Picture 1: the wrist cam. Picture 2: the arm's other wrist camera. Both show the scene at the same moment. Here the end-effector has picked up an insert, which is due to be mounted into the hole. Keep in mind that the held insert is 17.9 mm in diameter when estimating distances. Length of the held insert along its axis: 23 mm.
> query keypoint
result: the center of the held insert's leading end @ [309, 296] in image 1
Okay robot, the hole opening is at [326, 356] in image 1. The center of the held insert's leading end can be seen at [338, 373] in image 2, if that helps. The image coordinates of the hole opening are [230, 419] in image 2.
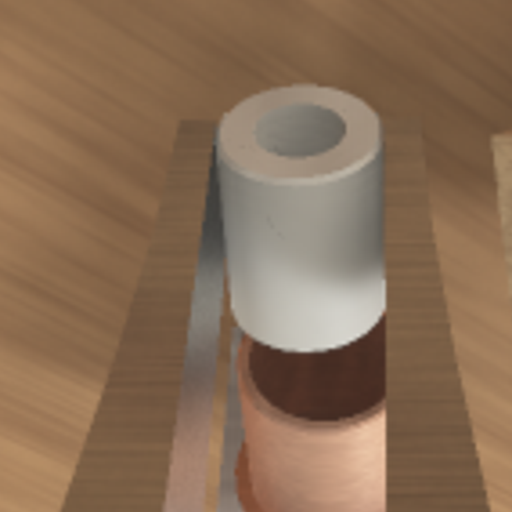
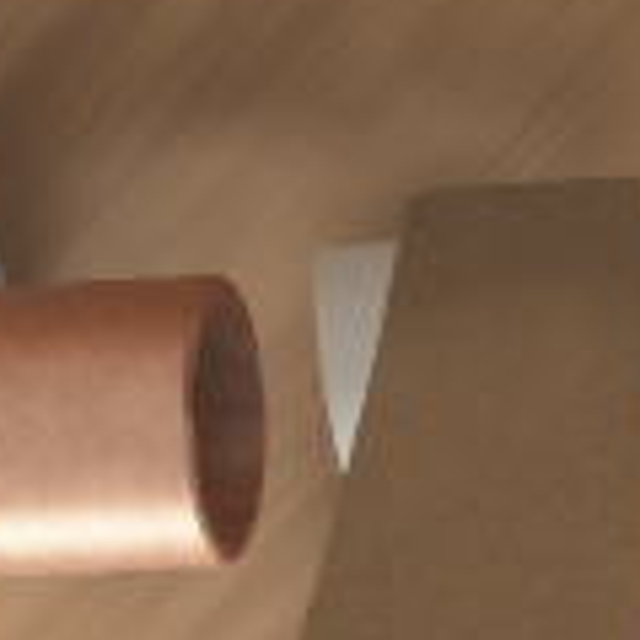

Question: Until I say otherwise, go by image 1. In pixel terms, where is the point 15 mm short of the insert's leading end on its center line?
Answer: [303, 192]

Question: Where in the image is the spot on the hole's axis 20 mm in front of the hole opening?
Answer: [319, 241]

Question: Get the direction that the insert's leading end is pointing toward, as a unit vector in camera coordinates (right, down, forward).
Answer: [0.01, 0.81, 0.58]

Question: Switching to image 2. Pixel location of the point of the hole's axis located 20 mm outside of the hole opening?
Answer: [503, 405]

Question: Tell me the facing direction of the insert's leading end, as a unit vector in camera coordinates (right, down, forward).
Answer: [-0.99, 0.15, -0.05]

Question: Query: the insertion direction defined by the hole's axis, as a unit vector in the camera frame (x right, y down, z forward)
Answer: [-1.00, 0.05, 0.06]

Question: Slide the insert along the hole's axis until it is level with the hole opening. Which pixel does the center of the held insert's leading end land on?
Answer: [230, 378]

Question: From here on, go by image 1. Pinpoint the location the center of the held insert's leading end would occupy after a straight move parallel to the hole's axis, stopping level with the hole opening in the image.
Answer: [312, 340]

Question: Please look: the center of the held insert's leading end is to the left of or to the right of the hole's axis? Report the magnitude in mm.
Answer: 1.5 mm left

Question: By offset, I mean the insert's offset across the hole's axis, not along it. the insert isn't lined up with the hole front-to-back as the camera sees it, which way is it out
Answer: back, away from the camera

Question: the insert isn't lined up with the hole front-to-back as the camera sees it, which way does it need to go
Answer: forward, toward the camera

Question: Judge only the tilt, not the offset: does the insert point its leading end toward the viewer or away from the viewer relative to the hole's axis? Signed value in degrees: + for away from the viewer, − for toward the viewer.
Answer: -8.5

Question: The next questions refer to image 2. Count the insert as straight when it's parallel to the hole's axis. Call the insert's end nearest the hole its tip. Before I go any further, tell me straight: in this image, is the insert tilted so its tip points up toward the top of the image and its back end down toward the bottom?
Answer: No

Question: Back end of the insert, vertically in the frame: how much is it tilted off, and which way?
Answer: 6.3°, up

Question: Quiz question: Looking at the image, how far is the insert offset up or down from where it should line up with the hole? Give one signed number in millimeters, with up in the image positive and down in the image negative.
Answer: +2.9 mm

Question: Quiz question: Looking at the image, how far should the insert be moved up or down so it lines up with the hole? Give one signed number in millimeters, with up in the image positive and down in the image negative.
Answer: -2.9 mm
